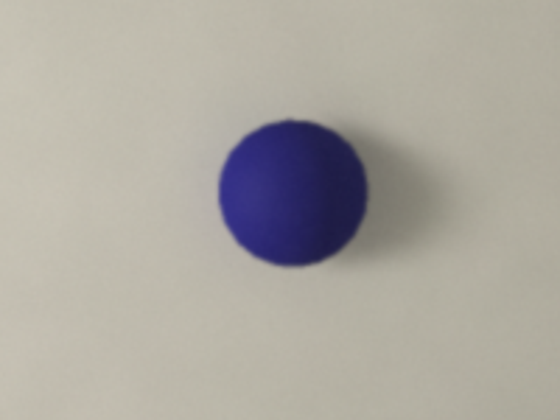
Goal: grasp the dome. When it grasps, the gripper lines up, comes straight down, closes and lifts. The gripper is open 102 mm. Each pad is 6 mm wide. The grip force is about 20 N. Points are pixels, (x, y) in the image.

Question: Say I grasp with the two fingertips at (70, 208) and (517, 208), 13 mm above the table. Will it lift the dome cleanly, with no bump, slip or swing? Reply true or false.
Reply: false
